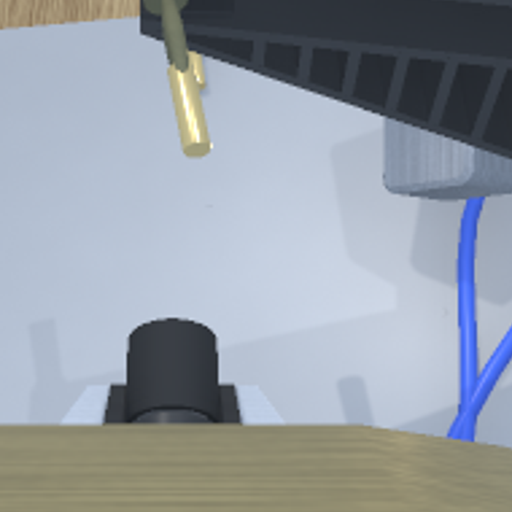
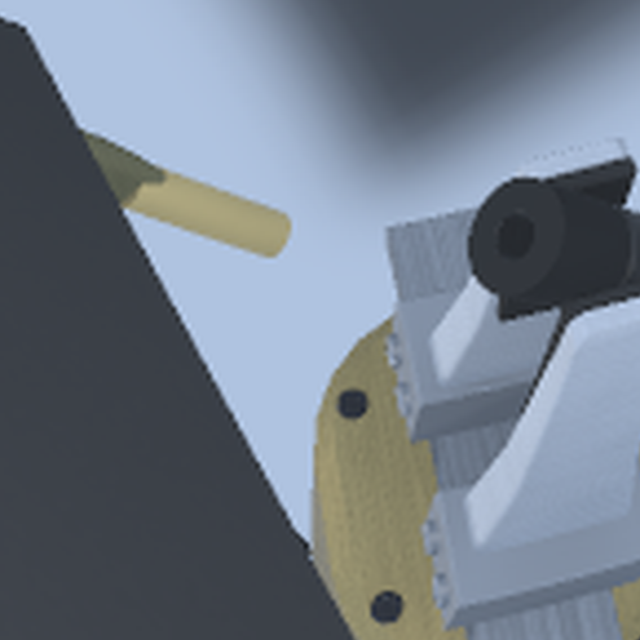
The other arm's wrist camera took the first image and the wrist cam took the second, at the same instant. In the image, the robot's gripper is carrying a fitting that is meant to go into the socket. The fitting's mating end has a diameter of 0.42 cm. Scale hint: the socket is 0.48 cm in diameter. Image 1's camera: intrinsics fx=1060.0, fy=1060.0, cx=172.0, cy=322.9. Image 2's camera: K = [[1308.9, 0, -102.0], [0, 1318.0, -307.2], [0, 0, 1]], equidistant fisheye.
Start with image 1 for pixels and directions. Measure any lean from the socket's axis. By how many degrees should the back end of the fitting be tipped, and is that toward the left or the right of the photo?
9°, toward the right.

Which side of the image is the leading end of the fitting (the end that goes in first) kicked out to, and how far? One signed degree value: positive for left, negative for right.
-9°

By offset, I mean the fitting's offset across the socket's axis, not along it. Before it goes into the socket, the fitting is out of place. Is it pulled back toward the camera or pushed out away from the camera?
Pulled back

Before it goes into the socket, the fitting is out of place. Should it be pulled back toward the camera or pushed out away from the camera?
Pushed out

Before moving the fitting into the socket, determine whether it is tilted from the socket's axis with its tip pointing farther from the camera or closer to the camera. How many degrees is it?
farther, 7°

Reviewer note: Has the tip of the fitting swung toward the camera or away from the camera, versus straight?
The tip has swung 7° away from the camera.
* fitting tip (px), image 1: x=197, y=150
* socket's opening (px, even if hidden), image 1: x=172, y=342
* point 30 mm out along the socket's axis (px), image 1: x=172, y=168
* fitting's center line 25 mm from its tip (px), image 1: x=169, y=16
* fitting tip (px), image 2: x=277, y=235
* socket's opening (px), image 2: x=514, y=236
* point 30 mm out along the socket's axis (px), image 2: x=303, y=172
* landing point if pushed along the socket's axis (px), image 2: x=488, y=290
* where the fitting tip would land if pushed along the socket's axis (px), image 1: x=200, y=323
